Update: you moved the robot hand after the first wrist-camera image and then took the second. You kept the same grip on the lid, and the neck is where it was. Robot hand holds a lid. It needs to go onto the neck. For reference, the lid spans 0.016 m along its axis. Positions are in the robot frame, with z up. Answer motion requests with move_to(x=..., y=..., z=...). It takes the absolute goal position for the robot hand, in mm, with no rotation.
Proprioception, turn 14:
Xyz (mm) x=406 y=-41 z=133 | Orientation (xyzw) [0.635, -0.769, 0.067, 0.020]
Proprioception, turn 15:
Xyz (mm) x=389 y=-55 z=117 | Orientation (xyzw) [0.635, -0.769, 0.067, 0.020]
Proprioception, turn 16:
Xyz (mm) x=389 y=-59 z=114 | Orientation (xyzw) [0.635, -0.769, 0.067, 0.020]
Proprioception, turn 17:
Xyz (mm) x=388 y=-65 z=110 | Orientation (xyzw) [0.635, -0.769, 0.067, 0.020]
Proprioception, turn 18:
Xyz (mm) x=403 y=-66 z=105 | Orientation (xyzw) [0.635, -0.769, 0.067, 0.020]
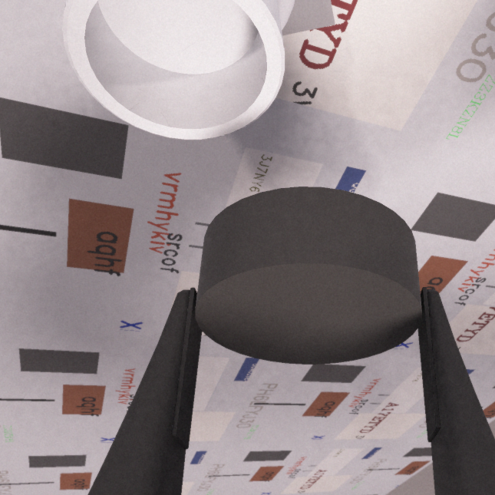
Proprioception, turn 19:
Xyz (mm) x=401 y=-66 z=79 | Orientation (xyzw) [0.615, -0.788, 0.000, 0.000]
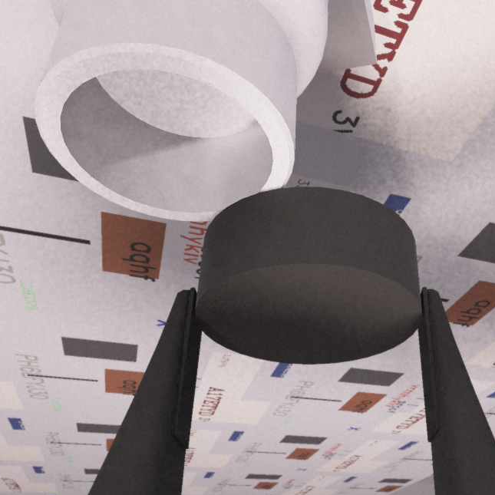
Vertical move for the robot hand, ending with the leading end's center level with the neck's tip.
move_to(x=401, y=-66, z=79)
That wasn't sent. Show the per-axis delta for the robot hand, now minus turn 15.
x=12 y=-11 z=-38
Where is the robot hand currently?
x=401 y=-66 z=79
